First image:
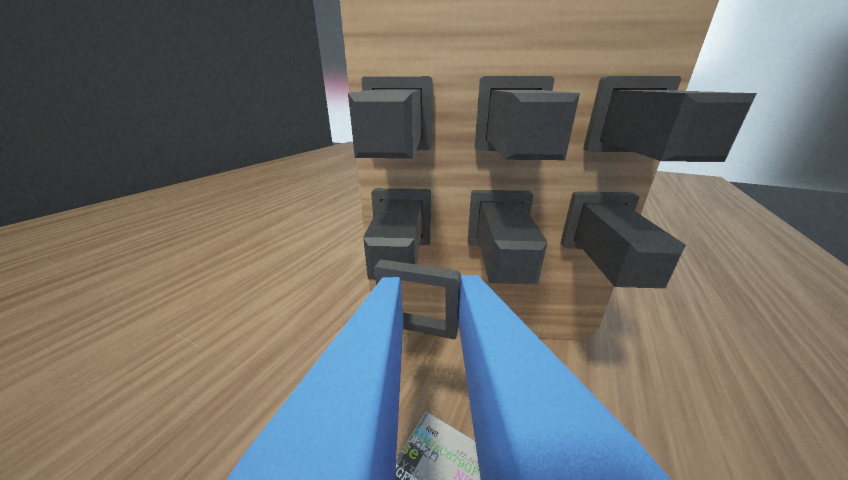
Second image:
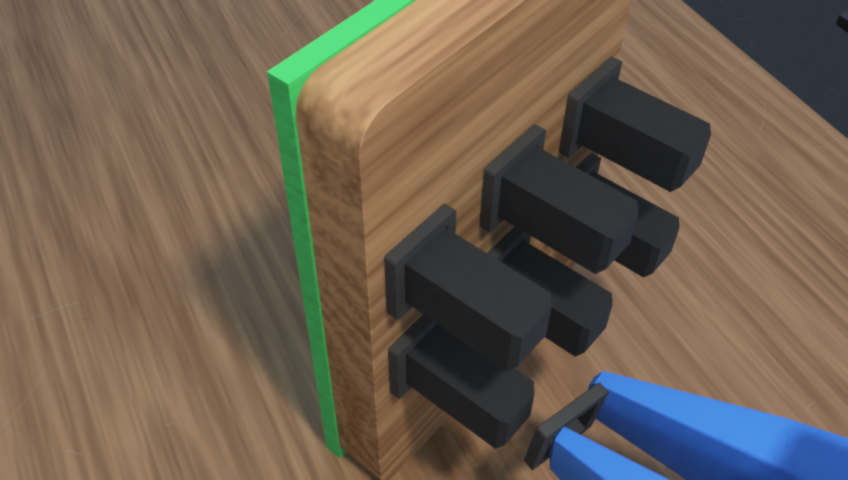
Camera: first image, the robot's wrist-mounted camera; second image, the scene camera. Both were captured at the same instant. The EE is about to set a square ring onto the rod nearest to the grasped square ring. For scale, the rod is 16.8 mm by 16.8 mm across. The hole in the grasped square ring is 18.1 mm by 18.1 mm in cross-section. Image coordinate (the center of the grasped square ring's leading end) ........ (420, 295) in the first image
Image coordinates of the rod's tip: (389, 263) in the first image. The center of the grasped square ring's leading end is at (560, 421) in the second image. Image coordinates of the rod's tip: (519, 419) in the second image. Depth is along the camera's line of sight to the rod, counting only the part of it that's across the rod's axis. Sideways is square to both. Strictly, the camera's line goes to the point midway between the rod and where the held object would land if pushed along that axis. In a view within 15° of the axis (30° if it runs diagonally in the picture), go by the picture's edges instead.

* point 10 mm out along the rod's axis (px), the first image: (384, 280)
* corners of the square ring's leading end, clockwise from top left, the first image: (378, 258), (461, 270), (458, 330), (387, 316)
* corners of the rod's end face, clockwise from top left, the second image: (534, 393), (530, 415), (505, 445), (508, 423)
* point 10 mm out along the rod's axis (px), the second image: (548, 439)
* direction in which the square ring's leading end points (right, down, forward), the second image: [-0.60, -0.67, 0.44]
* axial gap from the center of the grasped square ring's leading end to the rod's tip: 8.1 mm
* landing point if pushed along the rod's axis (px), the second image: (538, 406)
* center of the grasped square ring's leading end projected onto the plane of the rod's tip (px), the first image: (421, 280)
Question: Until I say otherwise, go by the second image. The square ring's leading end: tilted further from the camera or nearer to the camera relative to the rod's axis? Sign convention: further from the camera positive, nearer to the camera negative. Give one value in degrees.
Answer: 0.7
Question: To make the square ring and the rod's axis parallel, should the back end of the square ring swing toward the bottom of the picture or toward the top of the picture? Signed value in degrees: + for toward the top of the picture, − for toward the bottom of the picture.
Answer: 14.0
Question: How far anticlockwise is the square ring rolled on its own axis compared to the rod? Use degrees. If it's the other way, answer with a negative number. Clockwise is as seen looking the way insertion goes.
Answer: 1.2
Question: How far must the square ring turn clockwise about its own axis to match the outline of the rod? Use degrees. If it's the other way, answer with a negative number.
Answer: 1.2
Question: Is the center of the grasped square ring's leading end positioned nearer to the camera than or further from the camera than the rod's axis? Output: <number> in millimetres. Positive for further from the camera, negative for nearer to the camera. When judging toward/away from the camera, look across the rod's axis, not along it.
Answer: 11.1
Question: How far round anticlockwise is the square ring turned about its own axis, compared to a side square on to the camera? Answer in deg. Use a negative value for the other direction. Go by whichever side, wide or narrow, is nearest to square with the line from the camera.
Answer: -24.6
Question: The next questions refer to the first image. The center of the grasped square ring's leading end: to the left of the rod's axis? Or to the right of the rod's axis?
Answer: right
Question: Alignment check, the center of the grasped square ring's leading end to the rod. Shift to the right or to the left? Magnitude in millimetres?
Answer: left, 11.9 mm
